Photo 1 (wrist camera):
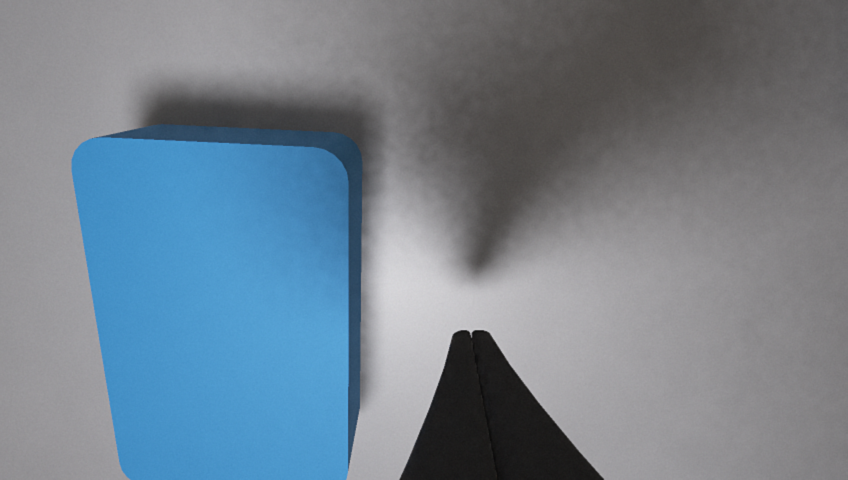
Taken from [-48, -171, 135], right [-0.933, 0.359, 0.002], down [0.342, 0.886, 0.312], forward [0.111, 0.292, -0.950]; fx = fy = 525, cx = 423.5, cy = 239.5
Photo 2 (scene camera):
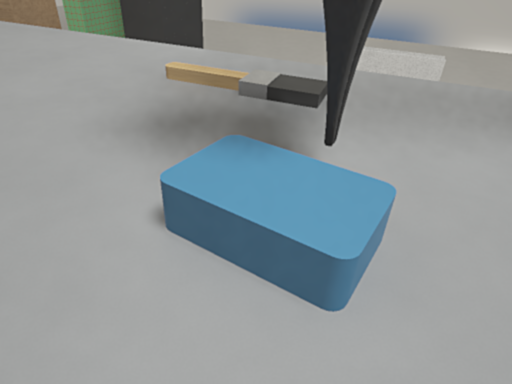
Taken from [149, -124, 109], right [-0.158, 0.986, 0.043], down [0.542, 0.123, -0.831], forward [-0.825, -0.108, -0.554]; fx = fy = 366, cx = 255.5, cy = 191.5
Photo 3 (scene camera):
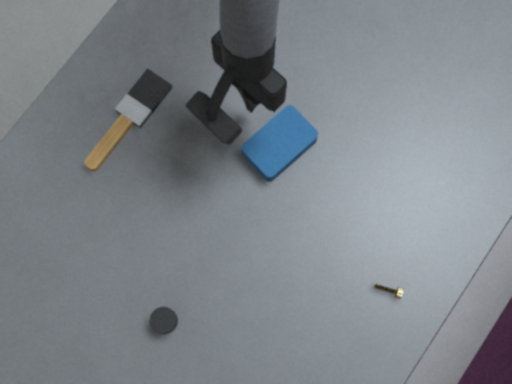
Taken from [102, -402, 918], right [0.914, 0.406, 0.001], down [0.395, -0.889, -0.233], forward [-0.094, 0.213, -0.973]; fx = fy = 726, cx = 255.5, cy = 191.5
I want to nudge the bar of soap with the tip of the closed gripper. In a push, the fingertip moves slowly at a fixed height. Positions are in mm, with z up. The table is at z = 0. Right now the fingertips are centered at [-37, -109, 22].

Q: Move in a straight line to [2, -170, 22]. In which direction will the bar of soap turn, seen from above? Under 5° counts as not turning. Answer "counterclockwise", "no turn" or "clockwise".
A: counterclockwise

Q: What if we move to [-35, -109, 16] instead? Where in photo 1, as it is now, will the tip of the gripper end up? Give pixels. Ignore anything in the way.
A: [464, 327]

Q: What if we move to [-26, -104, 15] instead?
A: [436, 350]
